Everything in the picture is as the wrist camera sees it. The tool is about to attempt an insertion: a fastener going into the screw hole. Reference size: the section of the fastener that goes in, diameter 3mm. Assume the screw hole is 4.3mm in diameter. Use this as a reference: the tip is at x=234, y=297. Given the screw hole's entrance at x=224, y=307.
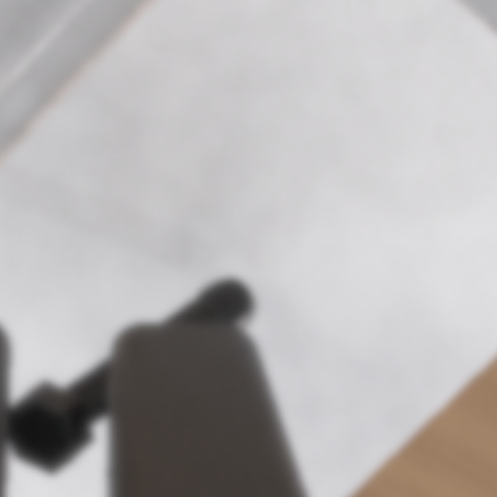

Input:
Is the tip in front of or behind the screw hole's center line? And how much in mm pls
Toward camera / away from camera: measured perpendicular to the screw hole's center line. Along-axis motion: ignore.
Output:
2 mm in front
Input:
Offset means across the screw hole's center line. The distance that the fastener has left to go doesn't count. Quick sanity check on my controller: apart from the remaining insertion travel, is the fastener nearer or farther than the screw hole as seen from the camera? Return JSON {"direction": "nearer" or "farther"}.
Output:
{"direction": "nearer"}
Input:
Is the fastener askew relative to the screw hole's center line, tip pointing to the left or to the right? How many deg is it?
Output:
29.1° right
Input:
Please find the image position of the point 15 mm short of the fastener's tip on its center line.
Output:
x=124, y=374
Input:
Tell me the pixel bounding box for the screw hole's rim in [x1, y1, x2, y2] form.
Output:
[193, 278, 256, 336]
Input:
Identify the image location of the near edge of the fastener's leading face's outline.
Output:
x=233, y=276
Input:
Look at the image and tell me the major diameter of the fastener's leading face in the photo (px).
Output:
44
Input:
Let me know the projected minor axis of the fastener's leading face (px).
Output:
36
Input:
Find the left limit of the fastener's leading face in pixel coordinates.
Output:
x=215, y=295
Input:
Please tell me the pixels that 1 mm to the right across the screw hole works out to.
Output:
14.9
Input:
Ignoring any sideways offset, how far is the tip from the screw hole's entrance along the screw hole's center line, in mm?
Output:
3 mm
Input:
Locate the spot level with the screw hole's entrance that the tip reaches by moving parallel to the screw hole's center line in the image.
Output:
x=232, y=277
